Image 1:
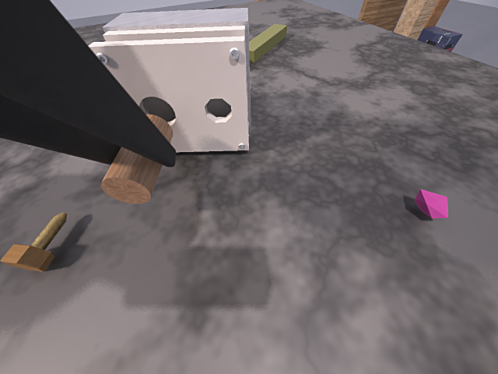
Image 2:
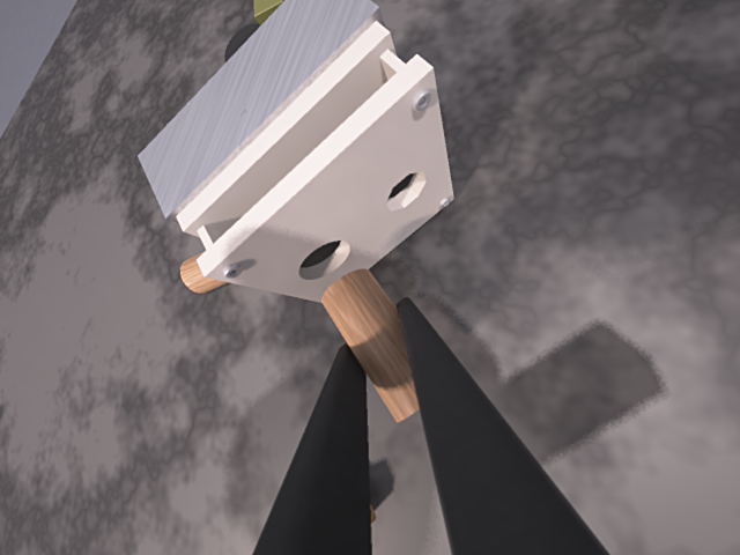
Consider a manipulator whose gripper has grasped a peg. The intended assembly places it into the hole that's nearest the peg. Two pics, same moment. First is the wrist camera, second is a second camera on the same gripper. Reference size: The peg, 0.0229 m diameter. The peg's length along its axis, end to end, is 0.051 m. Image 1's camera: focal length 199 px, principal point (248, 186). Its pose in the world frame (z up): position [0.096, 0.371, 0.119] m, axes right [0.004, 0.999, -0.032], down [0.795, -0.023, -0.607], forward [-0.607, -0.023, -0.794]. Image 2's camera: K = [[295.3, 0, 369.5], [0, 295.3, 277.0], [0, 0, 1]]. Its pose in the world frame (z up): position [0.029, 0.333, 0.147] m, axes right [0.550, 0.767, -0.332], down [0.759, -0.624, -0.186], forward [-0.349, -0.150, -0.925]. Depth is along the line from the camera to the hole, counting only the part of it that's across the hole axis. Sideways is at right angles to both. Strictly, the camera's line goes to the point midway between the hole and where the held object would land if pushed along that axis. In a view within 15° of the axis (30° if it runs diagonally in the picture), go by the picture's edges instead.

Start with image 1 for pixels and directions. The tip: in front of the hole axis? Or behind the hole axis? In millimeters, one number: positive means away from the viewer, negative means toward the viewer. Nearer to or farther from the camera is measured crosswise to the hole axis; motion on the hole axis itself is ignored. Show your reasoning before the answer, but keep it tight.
Image 1: tip at (155, 129), hole at (157, 113)
Image 2: tip at (346, 287), hole at (325, 261)
Let g be the gap along the axis, d the offset away from image 1's camera, and s the offset to the right in image 1
s ≈ 2.6 mm
In image 1 it looks 10.5 mm out along the axis: 0.63 g + 0.78 d - 0.01 s = 10.5
In image 2 it looks 13.4 mm out along the axis: 0.88 g + 0.43 d + 0.2 s = 13.4
Solving: g = 13.3 mm, d = 2.8 mm
=> 2.8

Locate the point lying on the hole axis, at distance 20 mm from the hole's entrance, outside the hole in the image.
(149, 131)

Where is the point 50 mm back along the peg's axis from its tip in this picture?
(127, 190)

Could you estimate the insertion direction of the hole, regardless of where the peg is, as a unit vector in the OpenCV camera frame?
[0.00, -0.79, 0.61]

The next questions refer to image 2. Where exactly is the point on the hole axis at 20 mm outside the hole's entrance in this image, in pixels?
(351, 299)

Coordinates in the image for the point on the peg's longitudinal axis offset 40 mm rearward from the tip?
(405, 373)

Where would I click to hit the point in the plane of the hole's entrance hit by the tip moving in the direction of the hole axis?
(330, 263)

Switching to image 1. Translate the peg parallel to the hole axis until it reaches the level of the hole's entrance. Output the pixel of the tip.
(160, 118)

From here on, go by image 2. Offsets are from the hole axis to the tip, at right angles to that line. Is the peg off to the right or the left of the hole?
It's off to the right.

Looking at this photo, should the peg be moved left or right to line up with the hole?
It should be moved left.
